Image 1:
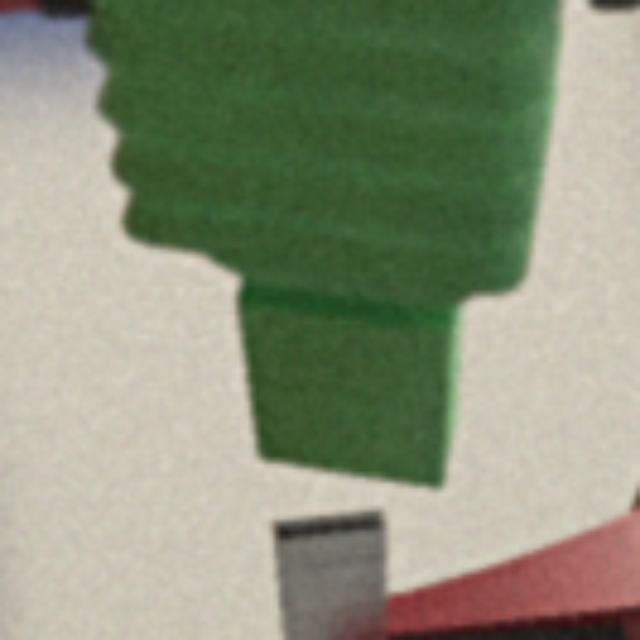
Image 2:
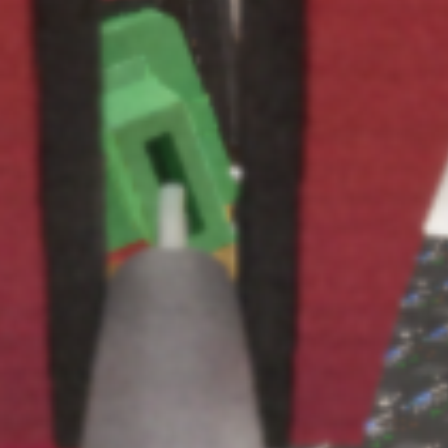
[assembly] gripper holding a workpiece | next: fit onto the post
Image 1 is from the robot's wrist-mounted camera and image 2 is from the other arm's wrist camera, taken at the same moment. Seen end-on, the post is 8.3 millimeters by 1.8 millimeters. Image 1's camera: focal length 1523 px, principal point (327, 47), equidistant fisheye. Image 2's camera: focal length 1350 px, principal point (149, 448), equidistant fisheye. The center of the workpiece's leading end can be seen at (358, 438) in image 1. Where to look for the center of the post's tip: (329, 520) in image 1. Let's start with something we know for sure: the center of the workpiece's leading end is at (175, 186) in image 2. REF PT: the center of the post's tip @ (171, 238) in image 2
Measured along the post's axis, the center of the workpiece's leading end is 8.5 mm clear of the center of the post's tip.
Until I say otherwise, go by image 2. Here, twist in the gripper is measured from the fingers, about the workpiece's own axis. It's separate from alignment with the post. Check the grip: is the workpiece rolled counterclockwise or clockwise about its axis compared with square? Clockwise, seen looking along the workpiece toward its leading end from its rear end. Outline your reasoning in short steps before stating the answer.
Across its leading end, its midline runs from (138, 200) to (211, 172)
Square in the fingers, that would run from (136, 192) to (213, 180)
So it's rolled about 13° clockwise
Answer: Clockwise

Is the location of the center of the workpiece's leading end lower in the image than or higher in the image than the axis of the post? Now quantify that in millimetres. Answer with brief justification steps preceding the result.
Leading end at (175, 186), post at (171, 238)
Gap along the axis ≈ 8.5 mm
Pushed straight on, it lands at (175, 209)
Its miss has a component of 29.3 px up in the image
Scale that way ≈ 12.8 px/mm
Offset = 29.3 / 12.8 = 2.3 mm
Answer: 2.3 mm higher

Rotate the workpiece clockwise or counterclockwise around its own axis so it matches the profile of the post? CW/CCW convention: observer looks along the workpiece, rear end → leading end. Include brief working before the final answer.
Across its leading end, its midline runs from (138, 200) to (211, 172)
Matched to the post, that would run from (135, 187) to (214, 185)
So it's rolled about 20° clockwise
Answer: Counterclockwise

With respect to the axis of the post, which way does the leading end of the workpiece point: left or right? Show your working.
Leading end at (175, 186)
50 mm back along its center line: (108, 110)
If it were straight, that would be at (173, 99)
The difference has a component of 64.5 px left
At about 8.54 px/mm, that's 64.5 / 8.54 = 7.6 mm
Its rear end leans asin(7.6 / 50) = 9° that way, so its leading end points right
Answer: Right

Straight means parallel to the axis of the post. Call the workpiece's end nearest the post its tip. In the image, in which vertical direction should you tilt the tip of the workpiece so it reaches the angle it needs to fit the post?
Down

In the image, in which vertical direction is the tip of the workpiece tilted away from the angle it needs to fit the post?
Up
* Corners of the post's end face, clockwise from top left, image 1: (274, 519), (382, 507), (385, 521), (276, 533)
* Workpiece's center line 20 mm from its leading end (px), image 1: (351, 259)
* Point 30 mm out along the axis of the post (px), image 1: (314, 211)
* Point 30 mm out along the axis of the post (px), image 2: (171, 163)
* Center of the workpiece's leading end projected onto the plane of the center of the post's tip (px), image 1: (360, 513)

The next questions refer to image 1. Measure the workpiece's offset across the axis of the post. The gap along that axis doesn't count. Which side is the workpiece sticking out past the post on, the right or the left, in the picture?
right

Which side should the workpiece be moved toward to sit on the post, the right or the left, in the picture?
left

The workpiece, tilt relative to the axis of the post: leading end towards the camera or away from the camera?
Away
